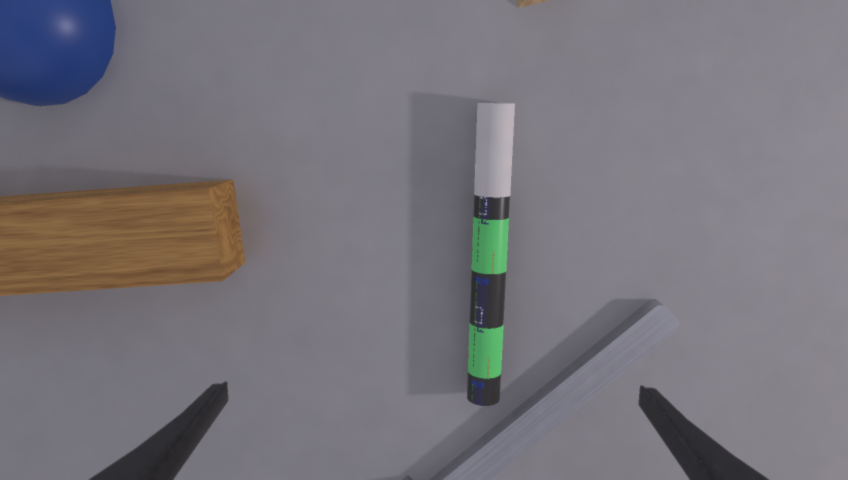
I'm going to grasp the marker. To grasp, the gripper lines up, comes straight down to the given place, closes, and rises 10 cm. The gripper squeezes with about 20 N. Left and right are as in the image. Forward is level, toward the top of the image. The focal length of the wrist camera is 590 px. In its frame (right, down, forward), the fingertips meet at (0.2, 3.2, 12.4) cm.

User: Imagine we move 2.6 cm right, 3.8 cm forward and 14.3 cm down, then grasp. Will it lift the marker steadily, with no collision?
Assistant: No

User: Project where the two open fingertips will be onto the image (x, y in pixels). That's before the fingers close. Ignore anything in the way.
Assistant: (393, 153) and (593, 154)

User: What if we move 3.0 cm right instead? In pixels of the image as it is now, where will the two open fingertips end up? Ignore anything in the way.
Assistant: (368, 392) and (782, 396)

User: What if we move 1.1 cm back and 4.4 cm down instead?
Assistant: (282, 354) and (583, 356)

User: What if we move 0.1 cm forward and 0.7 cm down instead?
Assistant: (238, 372) and (628, 376)

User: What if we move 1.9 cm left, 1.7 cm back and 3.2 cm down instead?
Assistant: (202, 393) and (520, 396)

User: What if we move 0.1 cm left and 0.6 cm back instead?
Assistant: (225, 415) and (631, 419)

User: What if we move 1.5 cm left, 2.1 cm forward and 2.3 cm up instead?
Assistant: (77, 342) and (602, 347)
